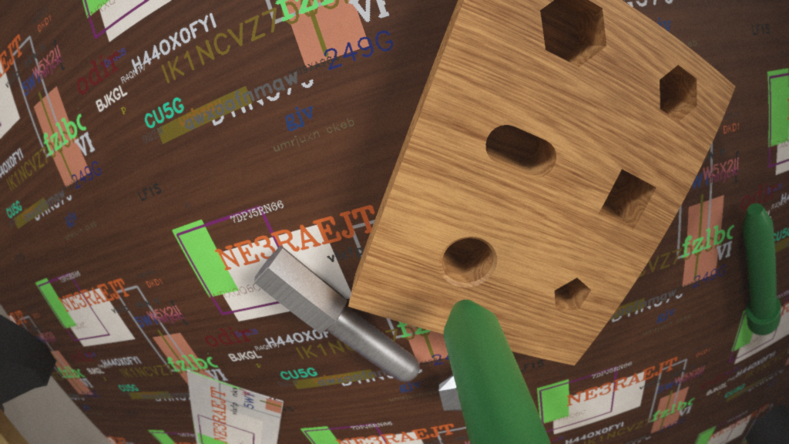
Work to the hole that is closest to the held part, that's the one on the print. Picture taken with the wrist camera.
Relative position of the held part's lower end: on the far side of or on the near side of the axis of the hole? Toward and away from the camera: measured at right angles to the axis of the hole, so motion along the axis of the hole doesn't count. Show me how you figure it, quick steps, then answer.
Leading end at [464, 310], hole at [468, 263]
Gap along the axis ≈ 16.7 mm
Pushed straight in, it lands at [459, 284]
Its miss has a component of 19.1 px to the far side
Scale that way ≈ 2.11 px/mm
Offset = 19.1 / 2.11 = 9.1 mm
=> far side
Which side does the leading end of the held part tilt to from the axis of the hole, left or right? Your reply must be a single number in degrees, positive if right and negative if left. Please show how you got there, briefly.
Leading end at [464, 310]
50 mm back along its center line: [501, 418]
If it were straight, that would be at [482, 421]
The difference has a component of 18.7 px right
At about 3.72 px/mm, that's 18.7 / 3.72 = 5.0 mm
Its tail end leans asin(5.0 / 50) = 6° that way, so its leading end points left
=> -6
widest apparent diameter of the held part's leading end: 27 px
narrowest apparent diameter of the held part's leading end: 20 px
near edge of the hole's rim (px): [463, 240]
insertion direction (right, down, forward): [0.04, -0.43, 0.90]
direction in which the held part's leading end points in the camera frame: [-0.06, -0.41, 0.91]
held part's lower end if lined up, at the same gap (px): [474, 287]
